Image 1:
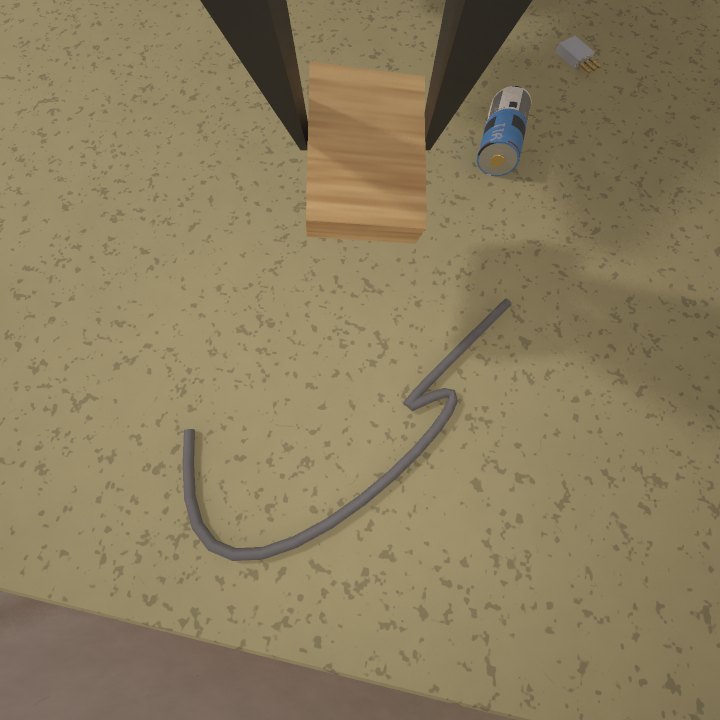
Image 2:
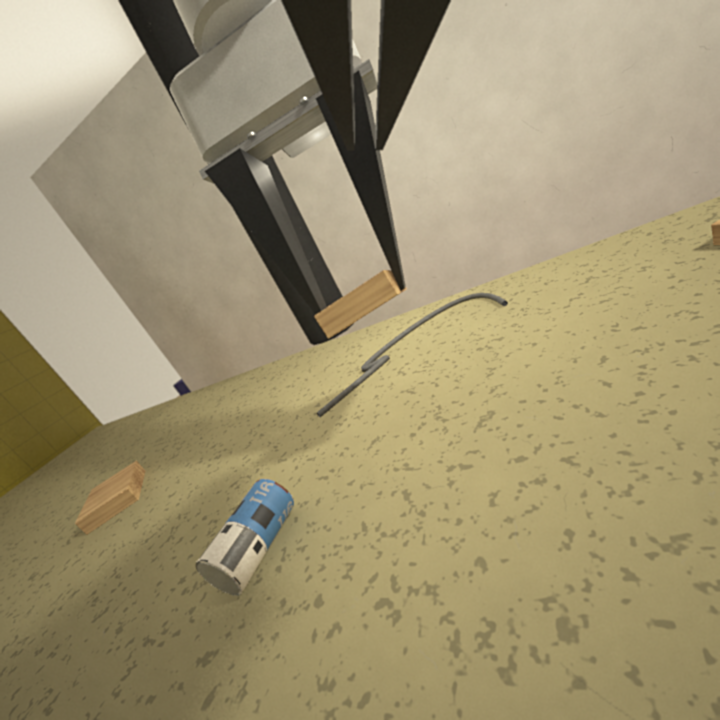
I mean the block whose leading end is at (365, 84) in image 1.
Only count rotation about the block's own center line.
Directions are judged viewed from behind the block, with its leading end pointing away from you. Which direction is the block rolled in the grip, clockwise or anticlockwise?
clockwise
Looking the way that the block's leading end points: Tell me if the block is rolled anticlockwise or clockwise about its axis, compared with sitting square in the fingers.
clockwise
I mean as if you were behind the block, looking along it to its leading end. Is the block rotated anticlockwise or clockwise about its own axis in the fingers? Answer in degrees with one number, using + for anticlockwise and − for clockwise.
-8
